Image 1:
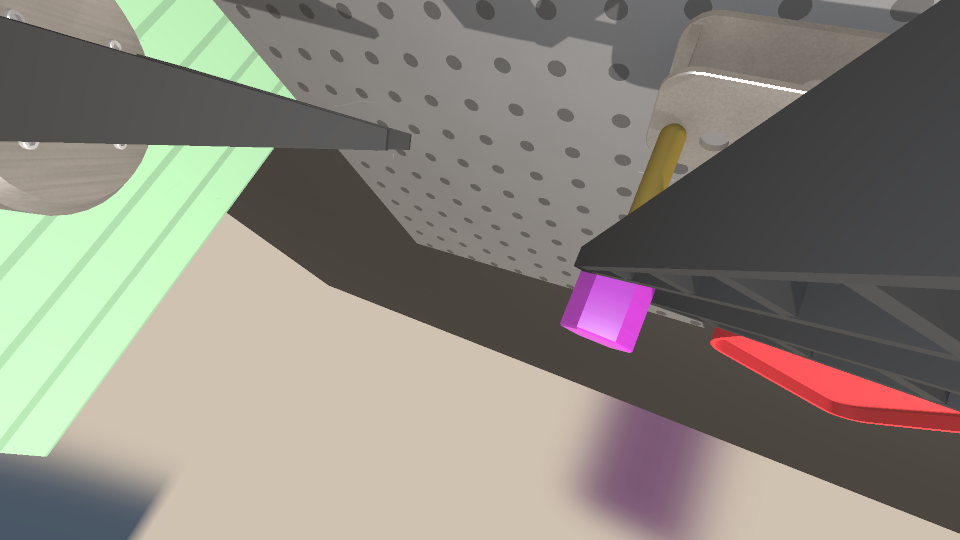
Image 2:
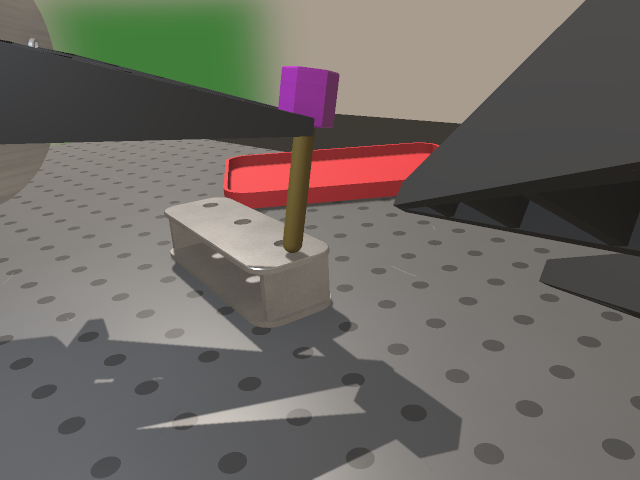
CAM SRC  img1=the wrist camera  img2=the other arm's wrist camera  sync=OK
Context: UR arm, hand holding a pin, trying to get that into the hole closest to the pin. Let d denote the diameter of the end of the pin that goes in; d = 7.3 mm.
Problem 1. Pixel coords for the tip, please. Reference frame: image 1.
(676, 126)

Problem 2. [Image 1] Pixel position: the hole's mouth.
(713, 141)

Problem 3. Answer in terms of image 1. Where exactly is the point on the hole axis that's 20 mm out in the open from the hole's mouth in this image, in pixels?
(694, 198)

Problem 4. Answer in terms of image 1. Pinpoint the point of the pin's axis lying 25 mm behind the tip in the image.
(646, 204)

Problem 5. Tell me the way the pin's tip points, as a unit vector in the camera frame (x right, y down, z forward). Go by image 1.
[0.39, -0.91, 0.13]

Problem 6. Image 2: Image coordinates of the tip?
(291, 252)

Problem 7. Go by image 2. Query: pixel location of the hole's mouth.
(283, 243)

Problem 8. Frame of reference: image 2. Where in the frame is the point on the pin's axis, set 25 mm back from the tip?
(298, 185)

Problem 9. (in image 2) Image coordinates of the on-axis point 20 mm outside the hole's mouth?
(279, 193)

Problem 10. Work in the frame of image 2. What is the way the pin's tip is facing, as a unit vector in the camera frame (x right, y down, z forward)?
[-0.12, 0.96, 0.24]

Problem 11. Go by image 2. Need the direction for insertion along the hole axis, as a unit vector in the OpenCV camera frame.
[0.04, 0.94, 0.34]

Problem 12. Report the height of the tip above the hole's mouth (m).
0.0003

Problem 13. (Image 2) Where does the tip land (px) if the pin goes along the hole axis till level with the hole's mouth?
(291, 253)

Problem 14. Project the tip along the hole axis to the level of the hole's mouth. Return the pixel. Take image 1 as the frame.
(677, 125)

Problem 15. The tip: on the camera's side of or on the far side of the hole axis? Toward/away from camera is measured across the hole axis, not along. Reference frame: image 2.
camera's side

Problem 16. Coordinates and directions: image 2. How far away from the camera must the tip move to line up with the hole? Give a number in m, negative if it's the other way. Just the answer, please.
0.0110

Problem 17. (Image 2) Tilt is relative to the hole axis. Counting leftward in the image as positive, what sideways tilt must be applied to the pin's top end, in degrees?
10°

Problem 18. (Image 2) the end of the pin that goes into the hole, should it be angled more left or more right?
right

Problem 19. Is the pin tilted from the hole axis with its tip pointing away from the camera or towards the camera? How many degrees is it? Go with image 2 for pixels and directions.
5 degrees towards
